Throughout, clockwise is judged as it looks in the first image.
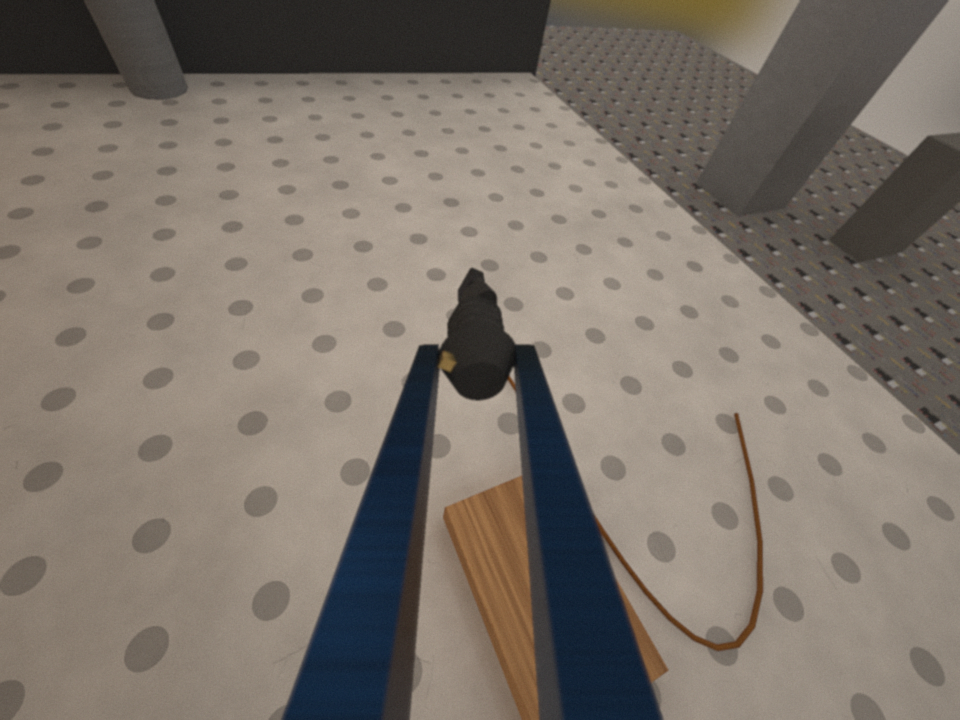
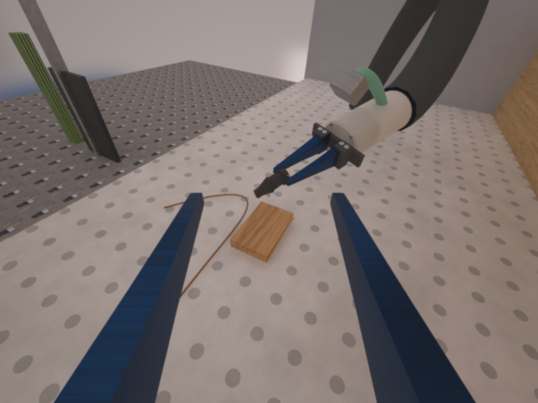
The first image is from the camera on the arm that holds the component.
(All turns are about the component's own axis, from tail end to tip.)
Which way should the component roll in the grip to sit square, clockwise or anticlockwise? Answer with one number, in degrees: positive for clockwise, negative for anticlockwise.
-28
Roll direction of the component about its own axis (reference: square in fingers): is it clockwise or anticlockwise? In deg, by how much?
28° clockwise
